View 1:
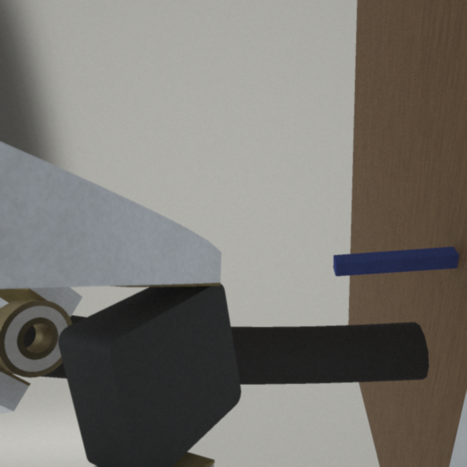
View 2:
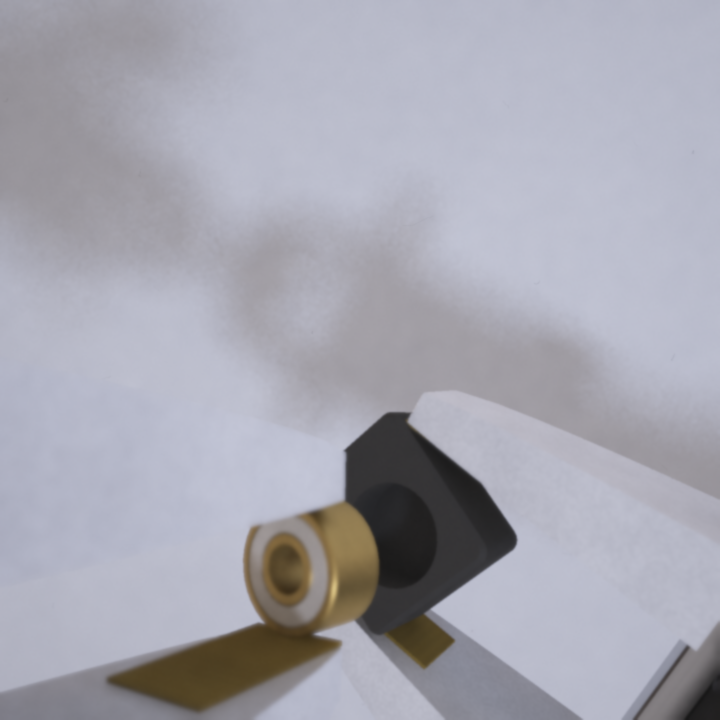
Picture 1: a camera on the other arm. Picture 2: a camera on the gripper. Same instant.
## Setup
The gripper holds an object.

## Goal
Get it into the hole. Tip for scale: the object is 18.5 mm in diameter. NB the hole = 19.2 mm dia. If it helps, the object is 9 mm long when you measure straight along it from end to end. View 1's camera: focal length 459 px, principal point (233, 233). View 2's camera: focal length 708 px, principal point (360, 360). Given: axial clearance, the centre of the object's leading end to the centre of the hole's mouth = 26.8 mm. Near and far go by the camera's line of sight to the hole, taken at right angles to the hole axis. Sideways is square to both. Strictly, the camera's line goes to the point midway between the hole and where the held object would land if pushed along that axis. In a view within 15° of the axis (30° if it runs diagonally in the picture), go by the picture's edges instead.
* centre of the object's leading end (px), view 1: (38, 338)
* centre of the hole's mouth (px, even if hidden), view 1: (122, 367)
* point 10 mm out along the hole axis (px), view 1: (94, 359)
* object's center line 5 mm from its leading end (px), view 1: (29, 336)
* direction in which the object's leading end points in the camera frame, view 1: [0.73, -0.07, -0.68]
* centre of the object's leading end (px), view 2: (330, 560)
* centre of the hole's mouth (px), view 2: (390, 535)
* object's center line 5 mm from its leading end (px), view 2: (306, 564)
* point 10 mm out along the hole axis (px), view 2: (361, 542)
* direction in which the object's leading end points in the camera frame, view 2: [0.64, 0.08, 0.77]
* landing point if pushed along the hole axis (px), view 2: (414, 536)
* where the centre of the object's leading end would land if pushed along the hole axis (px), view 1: (108, 356)
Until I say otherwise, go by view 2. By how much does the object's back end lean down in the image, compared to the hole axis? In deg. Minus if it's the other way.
-3
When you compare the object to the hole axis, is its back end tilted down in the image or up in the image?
up
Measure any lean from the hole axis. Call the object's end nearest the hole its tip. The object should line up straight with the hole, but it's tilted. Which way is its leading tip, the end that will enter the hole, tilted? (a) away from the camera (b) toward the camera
b
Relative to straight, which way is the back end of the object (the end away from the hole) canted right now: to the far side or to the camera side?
Far side
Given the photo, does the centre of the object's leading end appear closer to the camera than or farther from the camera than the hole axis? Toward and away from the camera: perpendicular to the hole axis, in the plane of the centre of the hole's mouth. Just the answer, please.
closer
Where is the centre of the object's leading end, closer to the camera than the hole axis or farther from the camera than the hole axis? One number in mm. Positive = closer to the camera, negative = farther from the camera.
4.8
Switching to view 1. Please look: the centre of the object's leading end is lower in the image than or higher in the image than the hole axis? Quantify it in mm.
higher, 1.4 mm
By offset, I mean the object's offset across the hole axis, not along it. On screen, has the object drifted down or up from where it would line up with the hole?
Up
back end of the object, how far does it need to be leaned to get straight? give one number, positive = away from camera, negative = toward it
-7°
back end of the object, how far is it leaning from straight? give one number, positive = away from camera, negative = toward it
+7°
